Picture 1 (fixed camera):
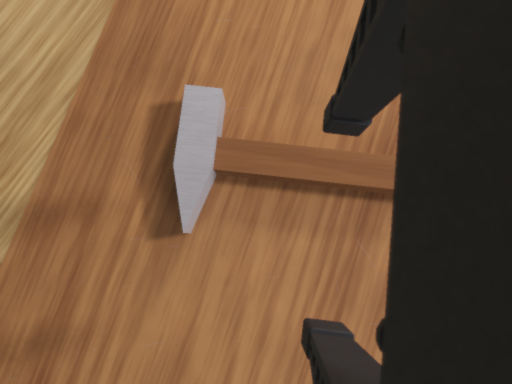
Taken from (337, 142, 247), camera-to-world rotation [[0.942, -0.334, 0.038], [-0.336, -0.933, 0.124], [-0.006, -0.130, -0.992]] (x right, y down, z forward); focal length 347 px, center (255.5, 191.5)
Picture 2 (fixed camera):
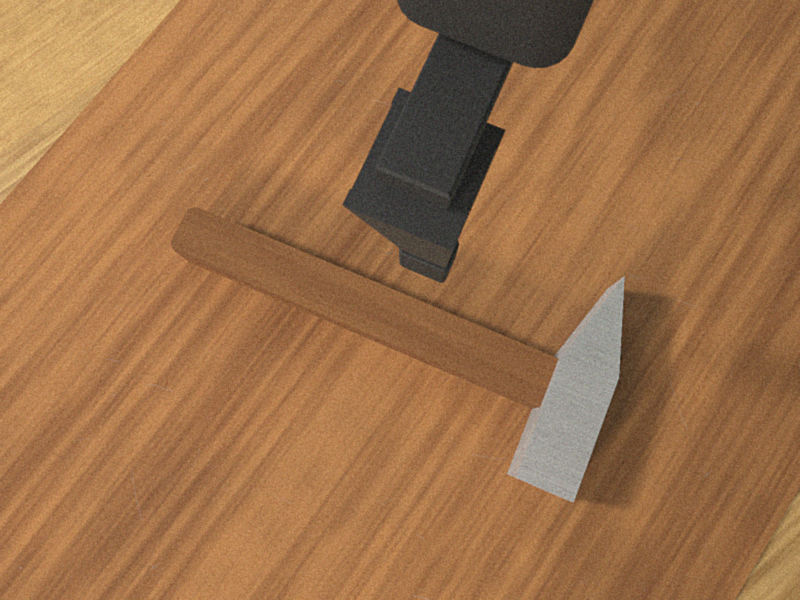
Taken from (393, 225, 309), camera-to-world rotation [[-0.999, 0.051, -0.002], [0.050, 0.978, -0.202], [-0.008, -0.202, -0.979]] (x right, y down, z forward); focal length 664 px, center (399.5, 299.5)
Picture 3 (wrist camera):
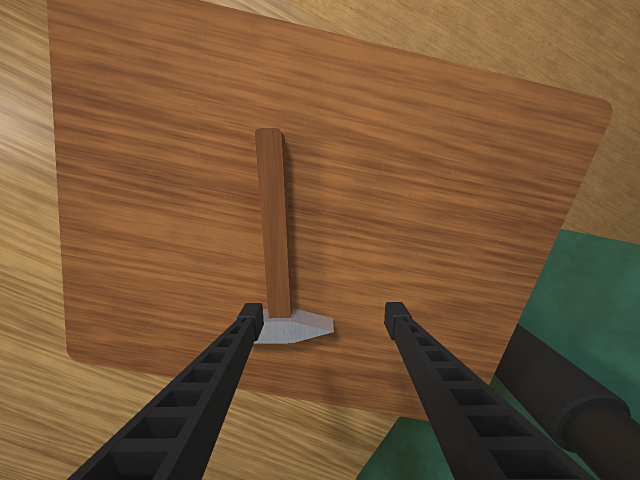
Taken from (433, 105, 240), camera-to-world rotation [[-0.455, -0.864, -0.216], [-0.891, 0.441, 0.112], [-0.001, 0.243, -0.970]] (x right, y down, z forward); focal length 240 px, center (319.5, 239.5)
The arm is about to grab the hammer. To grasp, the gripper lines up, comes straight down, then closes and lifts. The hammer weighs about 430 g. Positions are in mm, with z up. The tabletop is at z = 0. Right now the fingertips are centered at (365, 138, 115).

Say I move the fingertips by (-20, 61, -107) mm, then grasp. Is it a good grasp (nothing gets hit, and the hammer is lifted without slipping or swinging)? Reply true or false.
true
